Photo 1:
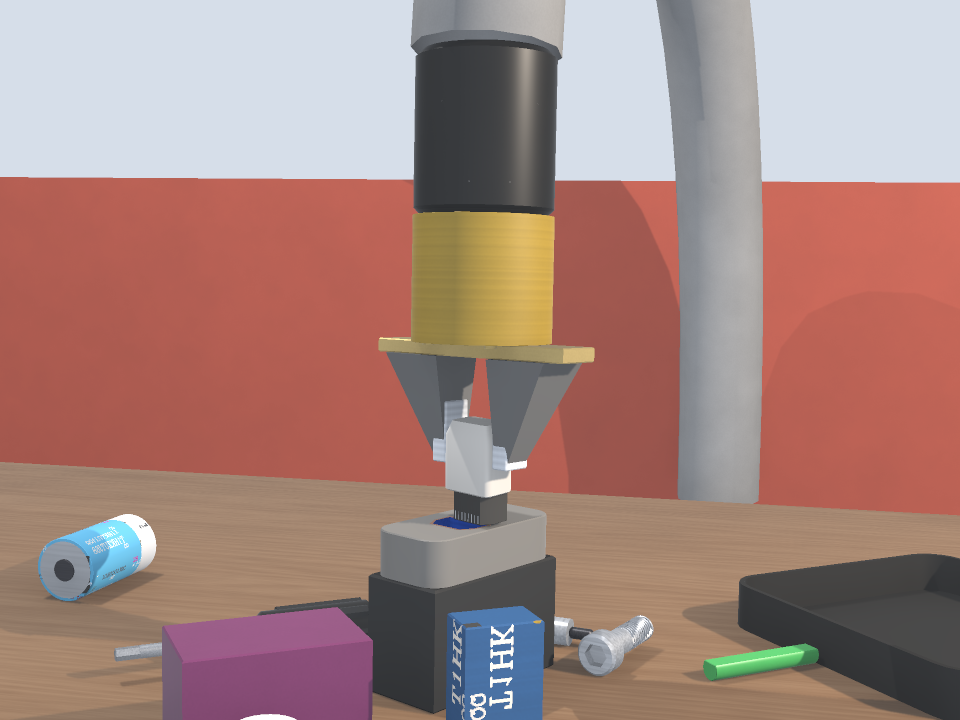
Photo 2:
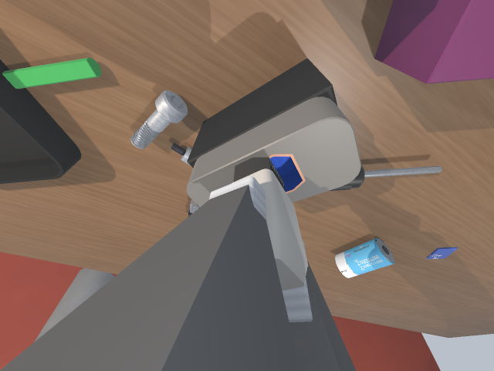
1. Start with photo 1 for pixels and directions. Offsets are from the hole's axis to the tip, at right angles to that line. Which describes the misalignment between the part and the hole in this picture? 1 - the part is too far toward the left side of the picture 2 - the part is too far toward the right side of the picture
2

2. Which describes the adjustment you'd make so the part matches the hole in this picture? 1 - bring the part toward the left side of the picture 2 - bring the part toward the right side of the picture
1

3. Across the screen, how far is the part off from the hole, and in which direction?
8.4 mm to the right

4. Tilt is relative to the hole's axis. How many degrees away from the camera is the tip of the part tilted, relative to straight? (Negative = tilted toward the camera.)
2°

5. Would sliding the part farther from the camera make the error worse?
Yes

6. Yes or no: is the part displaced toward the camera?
No

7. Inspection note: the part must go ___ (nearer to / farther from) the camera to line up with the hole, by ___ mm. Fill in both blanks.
Nearer to, 1.8 mm
